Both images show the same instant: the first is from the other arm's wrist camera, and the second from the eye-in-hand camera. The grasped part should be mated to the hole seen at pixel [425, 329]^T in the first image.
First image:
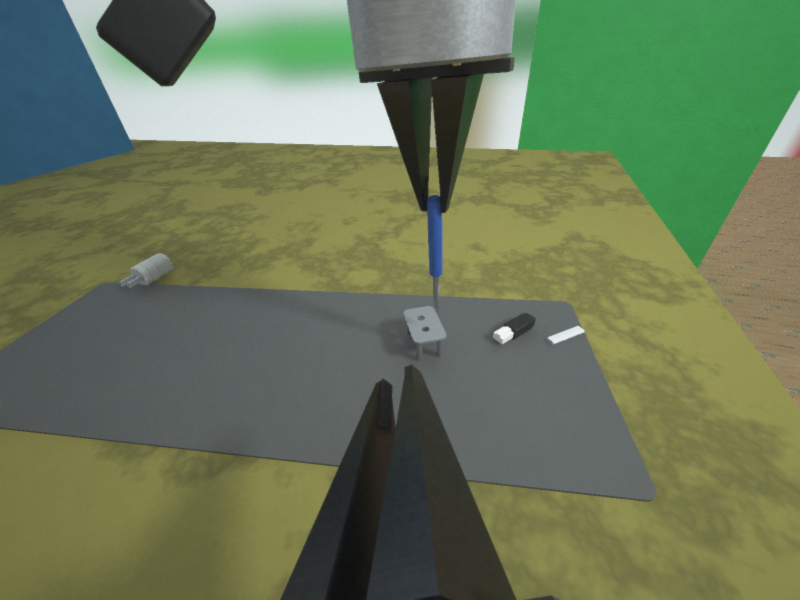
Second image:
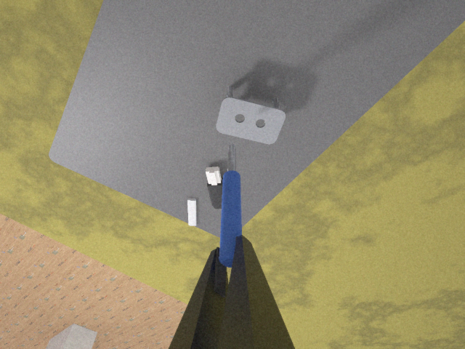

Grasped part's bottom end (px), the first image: x=436, y=313
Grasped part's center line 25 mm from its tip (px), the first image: x=436, y=289
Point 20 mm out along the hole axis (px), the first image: x=425, y=311
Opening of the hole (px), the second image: x=239, y=118
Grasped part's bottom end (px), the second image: x=232, y=141
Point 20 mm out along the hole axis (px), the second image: x=239, y=132
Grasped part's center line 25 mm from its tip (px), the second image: x=231, y=162
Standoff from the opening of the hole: 18.6 mm
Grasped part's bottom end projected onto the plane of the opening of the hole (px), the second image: x=233, y=128
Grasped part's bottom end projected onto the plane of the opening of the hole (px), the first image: x=436, y=329
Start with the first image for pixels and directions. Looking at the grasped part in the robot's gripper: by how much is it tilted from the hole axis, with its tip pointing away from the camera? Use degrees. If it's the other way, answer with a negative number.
-1
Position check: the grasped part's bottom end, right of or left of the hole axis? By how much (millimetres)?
9.6 mm right
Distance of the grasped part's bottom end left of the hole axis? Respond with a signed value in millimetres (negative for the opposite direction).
-9.6
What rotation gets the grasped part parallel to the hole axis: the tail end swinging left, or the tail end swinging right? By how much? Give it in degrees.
2° right
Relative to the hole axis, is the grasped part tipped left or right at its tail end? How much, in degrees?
2° left
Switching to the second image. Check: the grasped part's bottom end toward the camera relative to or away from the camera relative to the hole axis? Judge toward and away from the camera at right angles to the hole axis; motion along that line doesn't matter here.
Away
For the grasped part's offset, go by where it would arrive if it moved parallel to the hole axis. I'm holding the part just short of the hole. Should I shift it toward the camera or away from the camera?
I should shift it toward the camera.
